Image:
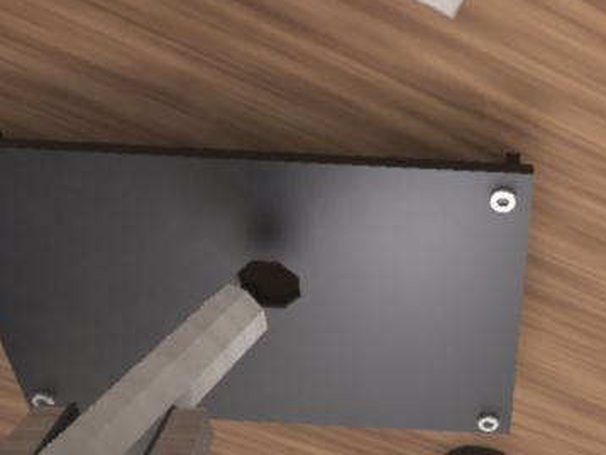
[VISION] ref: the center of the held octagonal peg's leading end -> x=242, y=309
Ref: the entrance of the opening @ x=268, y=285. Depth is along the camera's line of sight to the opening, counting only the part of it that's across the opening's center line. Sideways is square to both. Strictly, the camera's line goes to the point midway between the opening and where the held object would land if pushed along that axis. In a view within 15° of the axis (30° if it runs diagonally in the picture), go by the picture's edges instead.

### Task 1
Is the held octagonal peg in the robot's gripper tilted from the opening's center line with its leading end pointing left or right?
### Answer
right
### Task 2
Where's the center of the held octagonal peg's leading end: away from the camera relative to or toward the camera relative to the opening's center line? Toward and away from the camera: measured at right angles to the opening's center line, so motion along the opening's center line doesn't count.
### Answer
toward
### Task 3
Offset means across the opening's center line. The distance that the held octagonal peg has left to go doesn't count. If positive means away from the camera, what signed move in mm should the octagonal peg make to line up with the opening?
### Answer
+3.9 mm
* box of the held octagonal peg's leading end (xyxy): [218, 285, 266, 334]
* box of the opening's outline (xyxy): [237, 262, 298, 307]
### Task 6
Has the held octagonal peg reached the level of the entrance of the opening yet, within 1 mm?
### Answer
no
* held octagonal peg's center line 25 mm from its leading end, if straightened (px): x=170, y=448
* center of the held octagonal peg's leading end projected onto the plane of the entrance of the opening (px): x=263, y=268
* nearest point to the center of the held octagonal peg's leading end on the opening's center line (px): x=247, y=327
